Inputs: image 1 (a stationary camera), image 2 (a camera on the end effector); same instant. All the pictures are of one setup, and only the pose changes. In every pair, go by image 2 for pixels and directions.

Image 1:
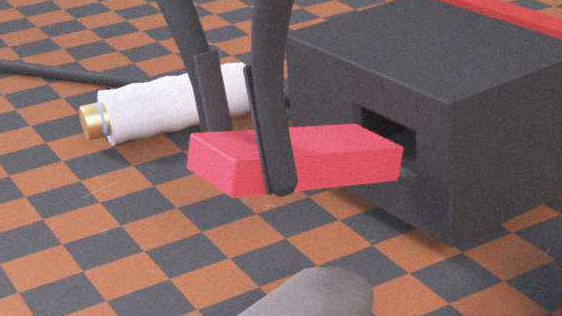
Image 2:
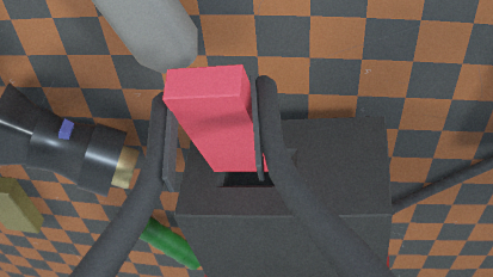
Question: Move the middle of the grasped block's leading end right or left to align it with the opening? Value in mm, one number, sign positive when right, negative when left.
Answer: 2.7
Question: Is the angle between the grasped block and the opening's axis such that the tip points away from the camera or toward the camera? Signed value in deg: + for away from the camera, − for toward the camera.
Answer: 14
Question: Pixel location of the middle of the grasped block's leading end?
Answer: [244, 159]

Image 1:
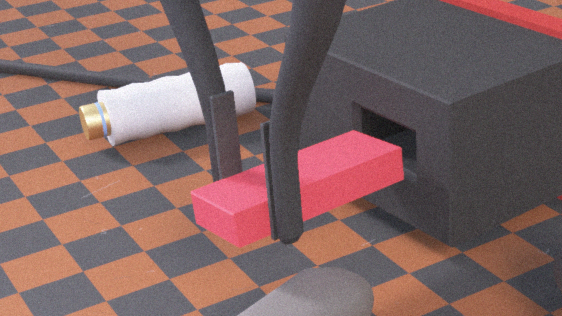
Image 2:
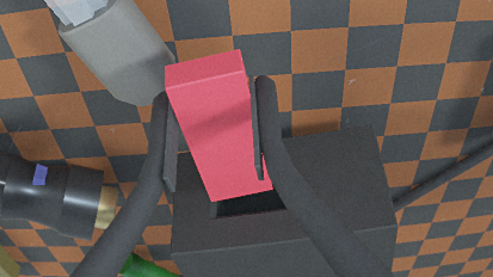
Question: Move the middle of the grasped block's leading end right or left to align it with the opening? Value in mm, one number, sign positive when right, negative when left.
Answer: 1.7
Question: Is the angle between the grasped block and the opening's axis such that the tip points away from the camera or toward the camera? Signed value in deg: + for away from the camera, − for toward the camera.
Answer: 0
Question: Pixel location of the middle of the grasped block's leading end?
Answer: [240, 185]

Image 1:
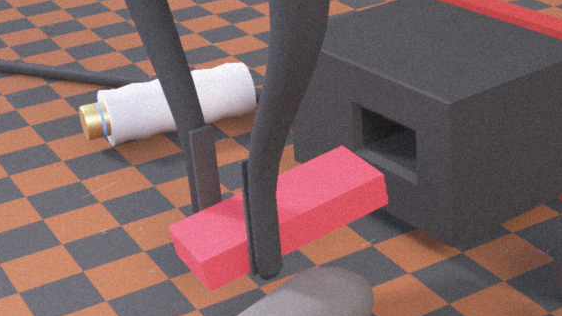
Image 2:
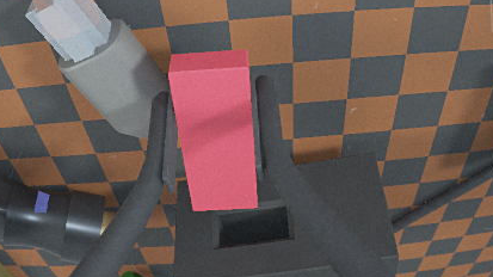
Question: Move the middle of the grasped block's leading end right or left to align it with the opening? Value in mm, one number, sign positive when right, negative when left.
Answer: 4.5
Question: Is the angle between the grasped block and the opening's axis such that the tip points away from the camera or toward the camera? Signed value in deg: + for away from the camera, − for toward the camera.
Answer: -7
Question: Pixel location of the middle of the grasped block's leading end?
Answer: [225, 199]

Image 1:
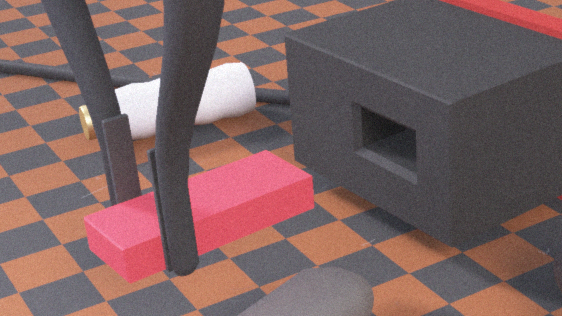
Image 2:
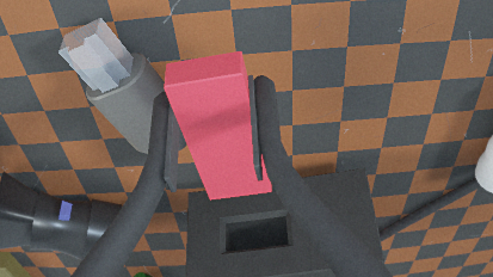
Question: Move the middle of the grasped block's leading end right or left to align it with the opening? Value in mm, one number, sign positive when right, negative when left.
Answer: 0.0
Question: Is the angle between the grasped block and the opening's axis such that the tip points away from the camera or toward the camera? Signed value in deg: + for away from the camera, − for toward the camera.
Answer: 0
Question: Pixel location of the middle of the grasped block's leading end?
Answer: [240, 185]

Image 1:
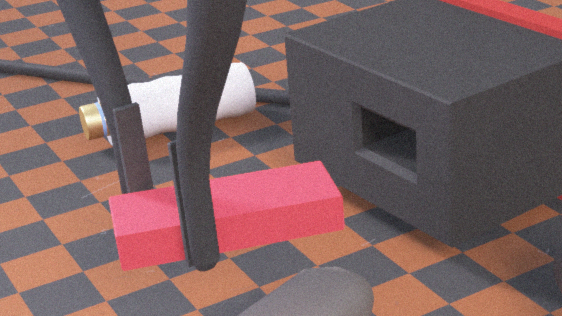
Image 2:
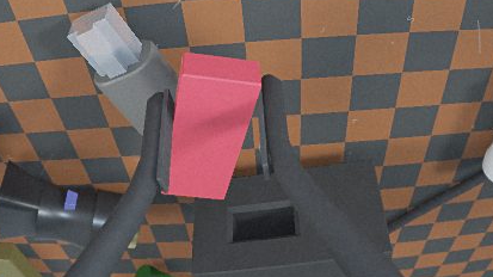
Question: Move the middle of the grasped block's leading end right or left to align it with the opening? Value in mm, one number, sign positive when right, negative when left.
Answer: 14.8
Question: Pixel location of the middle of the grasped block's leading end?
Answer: [193, 185]

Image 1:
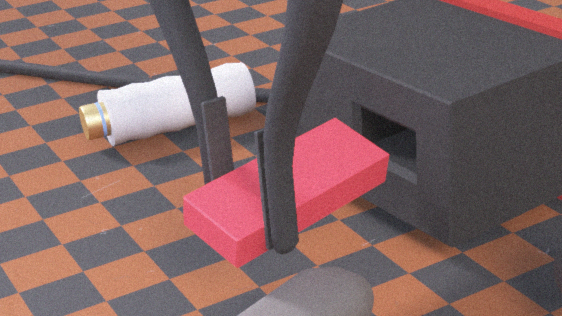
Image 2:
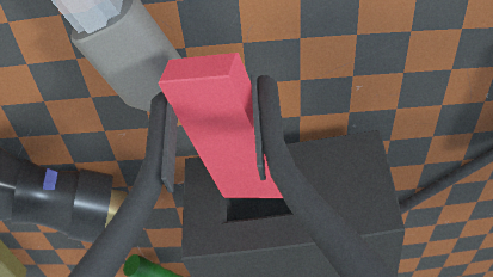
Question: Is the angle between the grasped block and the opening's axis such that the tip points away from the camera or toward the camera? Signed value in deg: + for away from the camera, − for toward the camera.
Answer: -4
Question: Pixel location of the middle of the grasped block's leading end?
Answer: [256, 186]
